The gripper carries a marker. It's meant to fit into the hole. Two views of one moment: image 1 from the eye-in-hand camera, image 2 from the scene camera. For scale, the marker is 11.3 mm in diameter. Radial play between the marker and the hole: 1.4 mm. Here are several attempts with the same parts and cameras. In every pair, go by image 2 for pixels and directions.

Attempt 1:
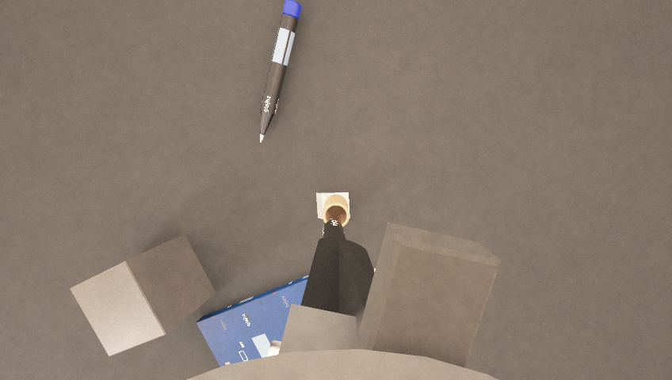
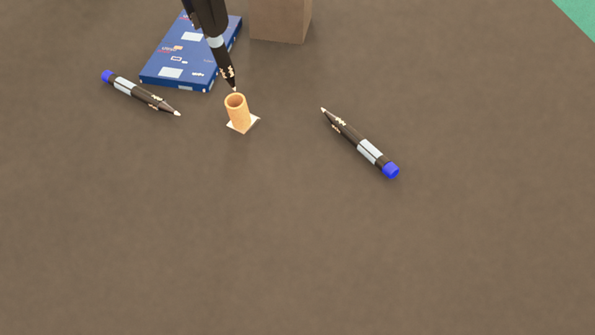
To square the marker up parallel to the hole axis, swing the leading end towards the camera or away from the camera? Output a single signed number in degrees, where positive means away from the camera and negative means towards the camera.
-2
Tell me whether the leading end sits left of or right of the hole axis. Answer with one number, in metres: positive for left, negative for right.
-0.0026

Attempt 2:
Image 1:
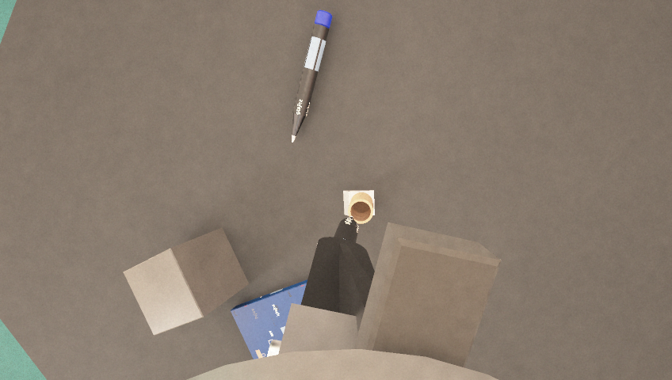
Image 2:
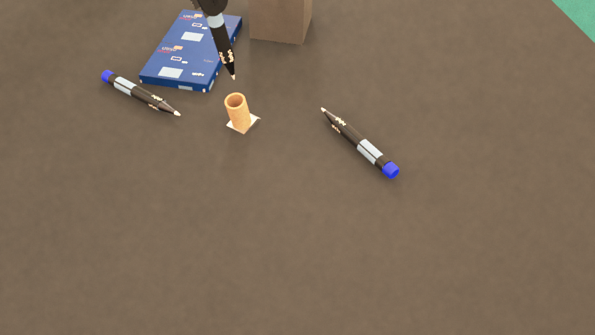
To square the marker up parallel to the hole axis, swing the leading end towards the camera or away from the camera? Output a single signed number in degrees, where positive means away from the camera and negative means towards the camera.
3
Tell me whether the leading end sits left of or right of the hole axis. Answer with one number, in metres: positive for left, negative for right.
-0.0049

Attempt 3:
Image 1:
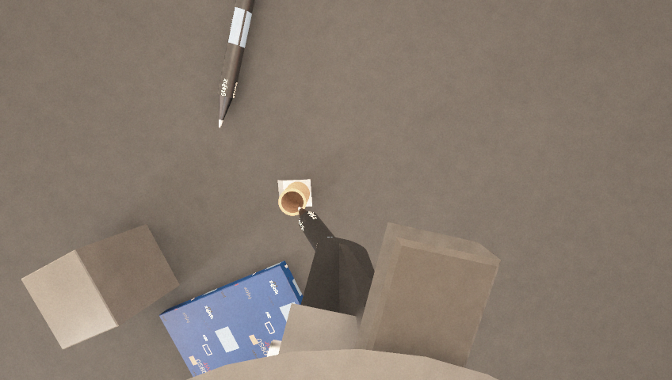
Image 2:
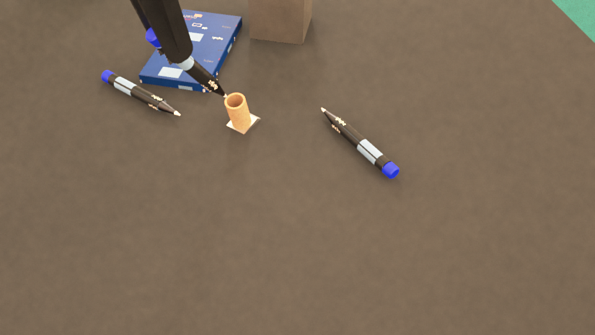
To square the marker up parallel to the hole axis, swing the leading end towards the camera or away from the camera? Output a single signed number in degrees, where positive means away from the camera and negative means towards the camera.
-6
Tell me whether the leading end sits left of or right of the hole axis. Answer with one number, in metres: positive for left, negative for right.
0.0053

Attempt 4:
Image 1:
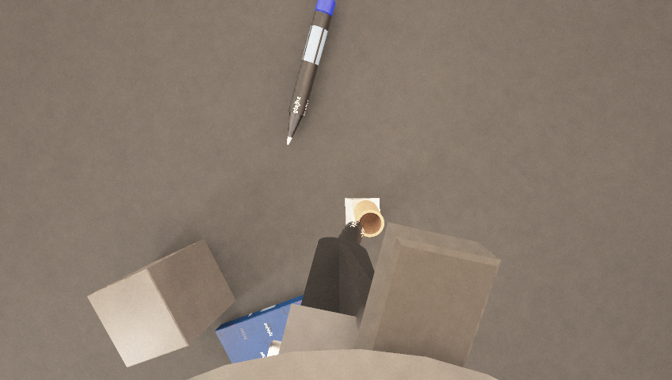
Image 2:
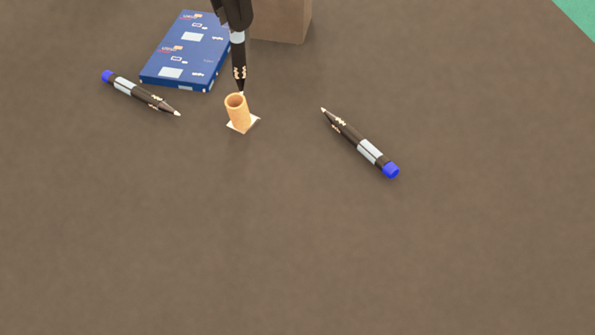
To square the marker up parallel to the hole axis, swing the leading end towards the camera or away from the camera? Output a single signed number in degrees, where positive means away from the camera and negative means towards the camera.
6
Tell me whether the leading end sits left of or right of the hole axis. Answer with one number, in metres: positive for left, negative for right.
-0.0066

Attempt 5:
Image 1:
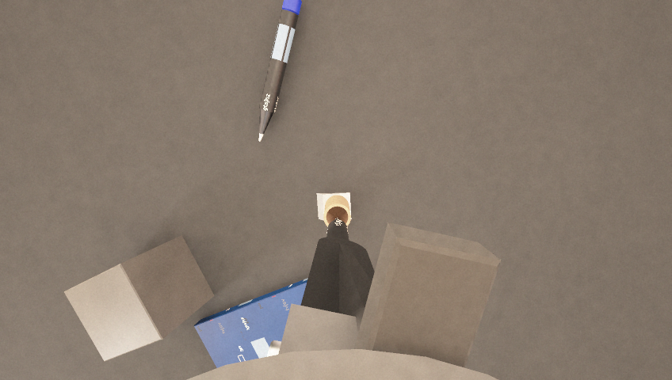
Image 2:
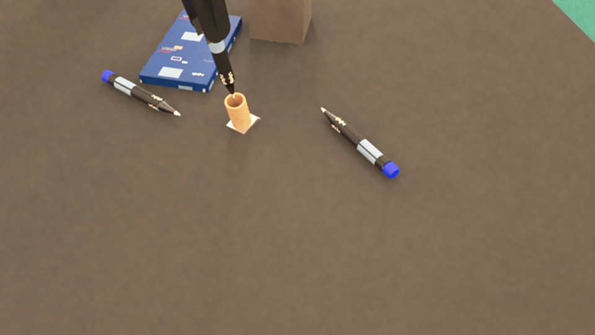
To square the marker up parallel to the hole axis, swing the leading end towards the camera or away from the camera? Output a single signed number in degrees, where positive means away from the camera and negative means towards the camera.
0
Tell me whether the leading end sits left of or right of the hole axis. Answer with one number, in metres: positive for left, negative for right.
0.0000
